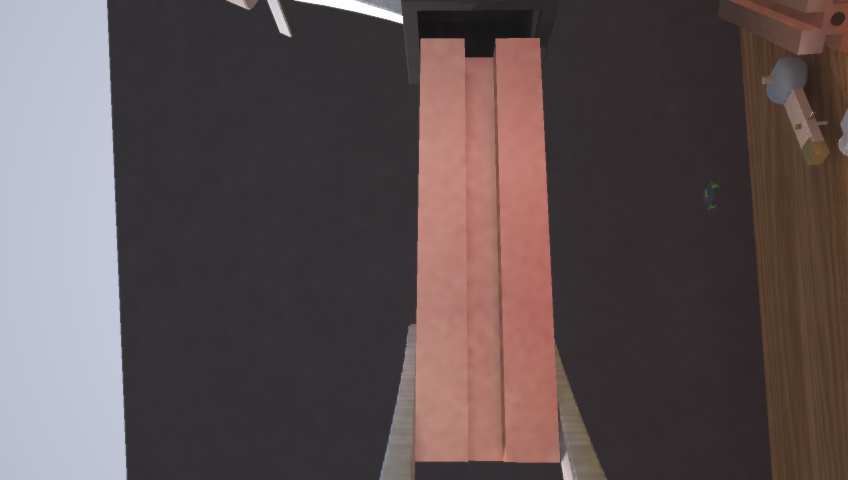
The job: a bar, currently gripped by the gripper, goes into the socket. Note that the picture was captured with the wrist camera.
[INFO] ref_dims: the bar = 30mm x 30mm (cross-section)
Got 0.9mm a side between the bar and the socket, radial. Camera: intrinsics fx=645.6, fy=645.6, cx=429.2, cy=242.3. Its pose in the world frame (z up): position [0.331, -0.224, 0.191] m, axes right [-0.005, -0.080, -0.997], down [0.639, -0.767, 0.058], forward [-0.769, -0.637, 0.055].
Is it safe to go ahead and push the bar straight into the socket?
Yes. It's lined up and straight, so guide it straight in.

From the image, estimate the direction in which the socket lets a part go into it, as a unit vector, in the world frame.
[-0.84, 0.54, -0.05]

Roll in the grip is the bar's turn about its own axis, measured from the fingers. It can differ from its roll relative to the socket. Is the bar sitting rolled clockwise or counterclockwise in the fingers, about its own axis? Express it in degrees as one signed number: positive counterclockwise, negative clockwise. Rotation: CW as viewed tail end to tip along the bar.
1.4

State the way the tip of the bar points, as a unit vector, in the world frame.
[-0.84, 0.54, -0.05]

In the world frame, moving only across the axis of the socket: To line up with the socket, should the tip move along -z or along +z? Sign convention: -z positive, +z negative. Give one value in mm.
-0.1

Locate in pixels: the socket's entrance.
[476, 46]

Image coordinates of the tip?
[477, 71]

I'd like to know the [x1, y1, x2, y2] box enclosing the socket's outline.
[417, 9, 542, 77]

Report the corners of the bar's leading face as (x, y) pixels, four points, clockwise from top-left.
[420, 38], [539, 38], [525, 98], [424, 98]

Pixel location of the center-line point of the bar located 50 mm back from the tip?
[479, 245]

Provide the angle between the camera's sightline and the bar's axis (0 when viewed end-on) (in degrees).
58.0°

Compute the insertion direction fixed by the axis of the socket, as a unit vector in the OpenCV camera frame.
[0.01, -0.96, 0.30]

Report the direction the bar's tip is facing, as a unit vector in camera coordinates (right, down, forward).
[0.01, -0.96, 0.29]

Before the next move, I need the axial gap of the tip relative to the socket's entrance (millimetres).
7.8 mm

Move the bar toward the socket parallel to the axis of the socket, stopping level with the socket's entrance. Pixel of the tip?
[476, 46]
